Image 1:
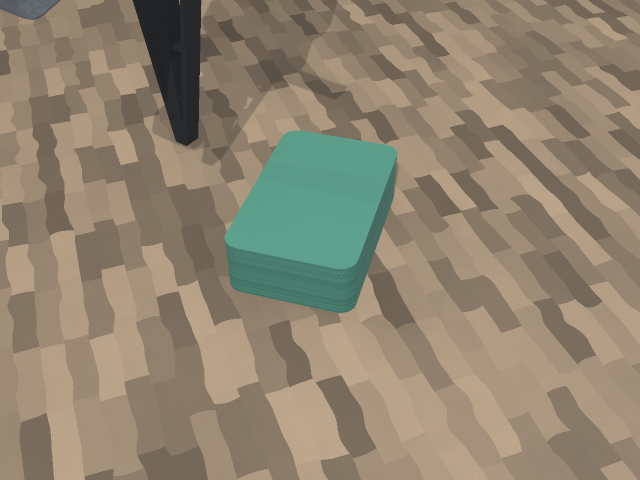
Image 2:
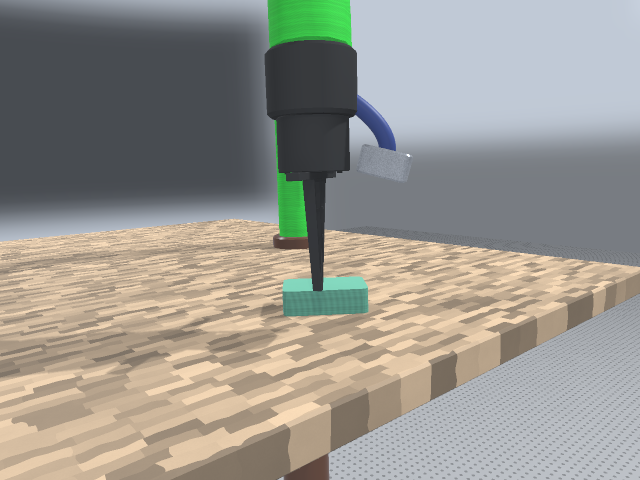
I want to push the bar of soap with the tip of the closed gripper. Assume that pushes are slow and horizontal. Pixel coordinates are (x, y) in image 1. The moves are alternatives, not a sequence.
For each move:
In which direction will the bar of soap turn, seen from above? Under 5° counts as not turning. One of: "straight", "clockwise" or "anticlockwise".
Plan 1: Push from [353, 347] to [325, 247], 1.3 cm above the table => straight
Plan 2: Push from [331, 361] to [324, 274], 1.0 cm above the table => straight
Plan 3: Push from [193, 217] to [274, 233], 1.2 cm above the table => anticlockwise
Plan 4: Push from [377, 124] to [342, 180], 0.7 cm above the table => straight
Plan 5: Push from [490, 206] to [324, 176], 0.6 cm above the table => anticlockwise
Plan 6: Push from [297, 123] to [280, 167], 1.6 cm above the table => anticlockwise
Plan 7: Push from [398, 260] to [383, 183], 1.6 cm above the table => anticlockwise
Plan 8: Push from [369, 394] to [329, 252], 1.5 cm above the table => straight
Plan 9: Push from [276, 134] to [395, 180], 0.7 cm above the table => clockwise
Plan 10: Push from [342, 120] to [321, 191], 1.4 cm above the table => straight
